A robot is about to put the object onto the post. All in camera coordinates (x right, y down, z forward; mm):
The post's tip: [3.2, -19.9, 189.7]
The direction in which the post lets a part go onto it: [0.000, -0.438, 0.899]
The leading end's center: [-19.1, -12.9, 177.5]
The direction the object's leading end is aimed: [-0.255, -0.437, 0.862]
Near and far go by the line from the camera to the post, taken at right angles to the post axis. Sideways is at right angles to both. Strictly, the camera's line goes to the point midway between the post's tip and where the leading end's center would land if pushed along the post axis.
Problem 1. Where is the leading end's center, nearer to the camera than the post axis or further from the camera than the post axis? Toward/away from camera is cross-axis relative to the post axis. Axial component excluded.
further

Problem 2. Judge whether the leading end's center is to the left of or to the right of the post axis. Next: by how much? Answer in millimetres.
left, 22.1 mm

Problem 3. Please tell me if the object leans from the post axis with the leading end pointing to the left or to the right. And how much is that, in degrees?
left, 15°
